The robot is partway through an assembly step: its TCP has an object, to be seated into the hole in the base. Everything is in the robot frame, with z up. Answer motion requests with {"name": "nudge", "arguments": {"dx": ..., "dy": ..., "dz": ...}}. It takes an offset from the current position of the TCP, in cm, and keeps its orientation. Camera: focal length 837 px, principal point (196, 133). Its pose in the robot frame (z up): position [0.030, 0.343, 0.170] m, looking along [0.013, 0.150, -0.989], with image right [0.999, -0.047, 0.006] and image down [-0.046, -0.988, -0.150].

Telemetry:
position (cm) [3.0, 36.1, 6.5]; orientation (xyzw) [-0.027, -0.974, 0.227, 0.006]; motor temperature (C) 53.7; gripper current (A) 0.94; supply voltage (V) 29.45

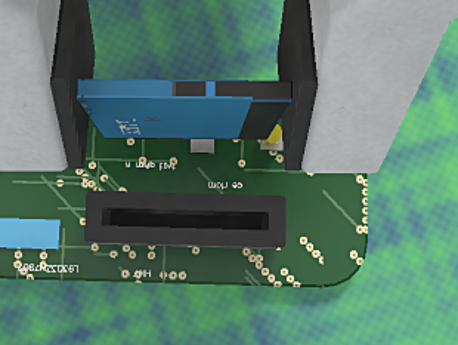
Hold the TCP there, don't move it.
{"name": "nudge", "arguments": {"dx": 0.0, "dy": 0.0, "dz": 0.0}}
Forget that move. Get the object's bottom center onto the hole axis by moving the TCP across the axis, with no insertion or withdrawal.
{"name": "nudge", "arguments": {"dx": -0.1, "dy": -1.3, "dz": 0.0}}
